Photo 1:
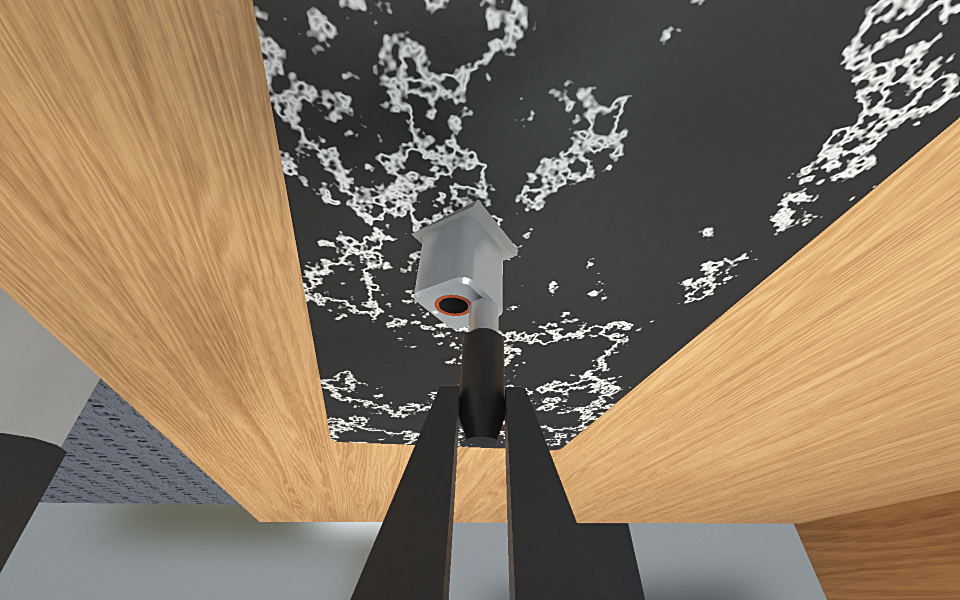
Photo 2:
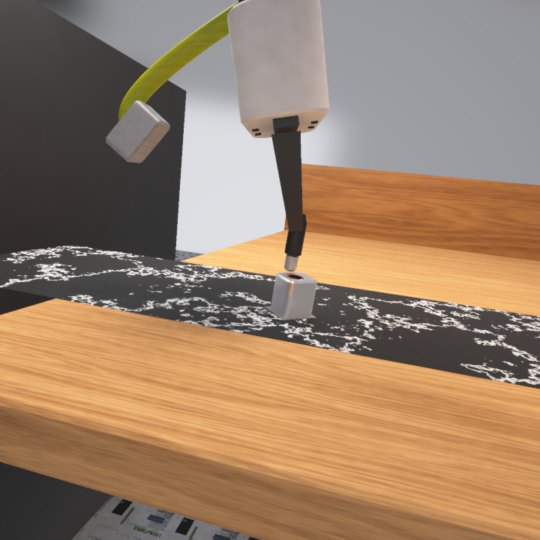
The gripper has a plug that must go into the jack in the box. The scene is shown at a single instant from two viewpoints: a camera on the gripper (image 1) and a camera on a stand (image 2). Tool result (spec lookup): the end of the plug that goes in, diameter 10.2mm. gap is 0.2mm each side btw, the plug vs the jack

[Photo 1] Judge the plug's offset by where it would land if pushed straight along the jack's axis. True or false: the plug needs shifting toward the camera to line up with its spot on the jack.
False
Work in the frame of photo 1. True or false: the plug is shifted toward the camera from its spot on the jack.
True
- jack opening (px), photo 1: (453, 305)
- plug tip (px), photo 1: (483, 303)
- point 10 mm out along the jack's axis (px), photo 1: (451, 329)
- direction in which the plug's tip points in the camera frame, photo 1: [0.02, -0.83, 0.56]
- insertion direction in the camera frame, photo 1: [0.04, -0.82, 0.57]
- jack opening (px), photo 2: (295, 276)
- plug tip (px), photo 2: (289, 270)
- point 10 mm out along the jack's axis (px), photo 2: (297, 264)
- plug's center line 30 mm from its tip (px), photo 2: (296, 234)
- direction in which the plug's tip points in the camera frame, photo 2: [-0.16, 0.96, 0.23]
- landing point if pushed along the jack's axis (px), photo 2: (289, 272)
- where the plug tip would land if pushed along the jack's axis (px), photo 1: (483, 299)
